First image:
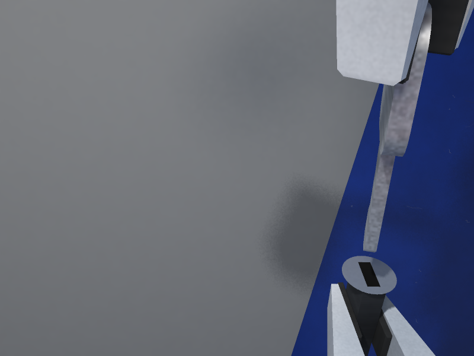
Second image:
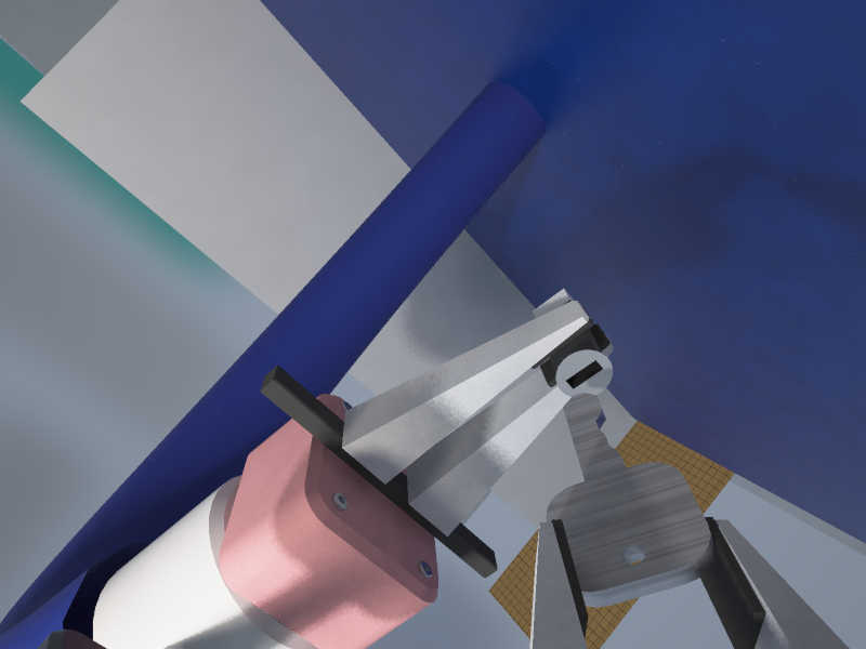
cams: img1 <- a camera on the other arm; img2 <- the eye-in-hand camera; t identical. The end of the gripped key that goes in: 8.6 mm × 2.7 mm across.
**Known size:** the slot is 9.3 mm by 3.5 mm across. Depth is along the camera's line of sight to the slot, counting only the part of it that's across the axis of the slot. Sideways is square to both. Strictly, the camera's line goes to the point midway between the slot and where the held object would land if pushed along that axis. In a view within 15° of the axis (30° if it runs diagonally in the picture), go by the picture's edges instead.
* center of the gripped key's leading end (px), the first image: [368, 248]
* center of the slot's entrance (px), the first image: [368, 274]
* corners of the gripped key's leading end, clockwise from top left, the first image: [363, 243], [374, 245], [374, 252], [363, 250]
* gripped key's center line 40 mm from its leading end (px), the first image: [396, 96]
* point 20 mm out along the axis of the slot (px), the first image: [383, 215]
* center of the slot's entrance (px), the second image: [584, 374]
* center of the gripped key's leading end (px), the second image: [579, 398]
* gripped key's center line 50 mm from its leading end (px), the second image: [633, 554]
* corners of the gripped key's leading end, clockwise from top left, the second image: [572, 396], [583, 392], [586, 401], [576, 405]
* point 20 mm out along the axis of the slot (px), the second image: [604, 420]
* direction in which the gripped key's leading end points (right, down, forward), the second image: [0.01, -0.43, 0.90]
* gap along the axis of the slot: 12 mm
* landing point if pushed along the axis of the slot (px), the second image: [569, 373]
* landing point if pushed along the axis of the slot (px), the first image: [360, 281]
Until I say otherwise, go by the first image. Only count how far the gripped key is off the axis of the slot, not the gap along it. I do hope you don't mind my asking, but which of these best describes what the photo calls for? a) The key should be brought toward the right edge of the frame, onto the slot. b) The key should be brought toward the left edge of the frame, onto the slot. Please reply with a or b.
a
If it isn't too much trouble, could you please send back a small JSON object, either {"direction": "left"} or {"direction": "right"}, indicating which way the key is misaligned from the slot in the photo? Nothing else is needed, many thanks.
{"direction": "left"}
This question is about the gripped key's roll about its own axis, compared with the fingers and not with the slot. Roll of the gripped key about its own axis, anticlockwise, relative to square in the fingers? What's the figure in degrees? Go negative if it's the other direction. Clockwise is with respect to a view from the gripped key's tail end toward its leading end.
23
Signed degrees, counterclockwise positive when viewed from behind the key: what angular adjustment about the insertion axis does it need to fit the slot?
+17
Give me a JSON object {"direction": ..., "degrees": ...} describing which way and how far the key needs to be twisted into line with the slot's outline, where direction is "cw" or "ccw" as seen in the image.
{"direction": "ccw", "degrees": 17}
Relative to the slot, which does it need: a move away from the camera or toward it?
away
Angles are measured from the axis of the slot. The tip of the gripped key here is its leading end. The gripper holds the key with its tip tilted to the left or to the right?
The tip is tilted to the right.
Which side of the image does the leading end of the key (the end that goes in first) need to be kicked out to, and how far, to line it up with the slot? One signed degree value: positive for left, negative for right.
2°
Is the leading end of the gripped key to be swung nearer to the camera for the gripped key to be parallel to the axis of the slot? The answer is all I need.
yes
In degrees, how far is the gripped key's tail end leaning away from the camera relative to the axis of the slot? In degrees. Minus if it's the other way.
-2
